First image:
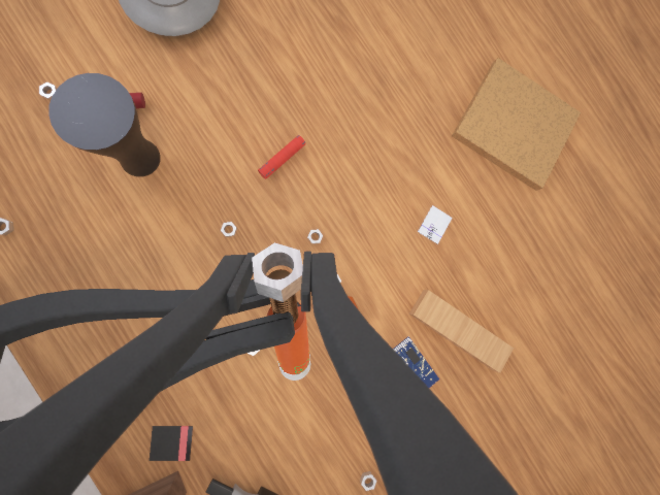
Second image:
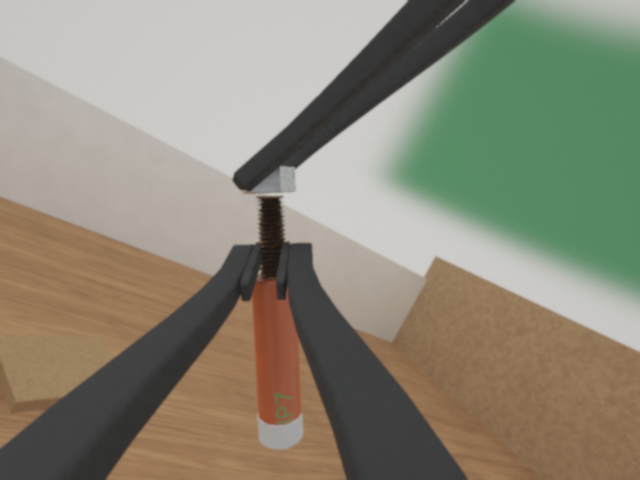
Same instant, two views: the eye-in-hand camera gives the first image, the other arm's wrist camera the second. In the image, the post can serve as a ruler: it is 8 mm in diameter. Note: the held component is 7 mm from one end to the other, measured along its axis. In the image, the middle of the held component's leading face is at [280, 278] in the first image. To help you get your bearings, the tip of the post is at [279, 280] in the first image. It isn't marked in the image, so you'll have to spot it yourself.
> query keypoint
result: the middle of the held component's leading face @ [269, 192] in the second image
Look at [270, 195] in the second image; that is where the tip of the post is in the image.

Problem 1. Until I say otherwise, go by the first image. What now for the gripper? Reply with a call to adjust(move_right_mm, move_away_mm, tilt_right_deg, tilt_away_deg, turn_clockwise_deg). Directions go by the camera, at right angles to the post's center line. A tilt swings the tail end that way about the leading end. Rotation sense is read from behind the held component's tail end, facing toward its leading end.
adjust(-0.2, -0.2, 0, 0, 0)
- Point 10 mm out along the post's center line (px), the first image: [276, 261]
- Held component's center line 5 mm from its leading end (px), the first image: [278, 269]
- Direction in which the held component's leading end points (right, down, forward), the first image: [0.00, 0.58, 0.82]
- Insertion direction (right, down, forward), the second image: [0.03, 0.99, 0.13]
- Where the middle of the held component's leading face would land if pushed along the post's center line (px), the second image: [269, 195]
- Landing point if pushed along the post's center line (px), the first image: [280, 280]
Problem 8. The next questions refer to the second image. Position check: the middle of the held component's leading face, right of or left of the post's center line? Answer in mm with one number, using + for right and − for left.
-0.2
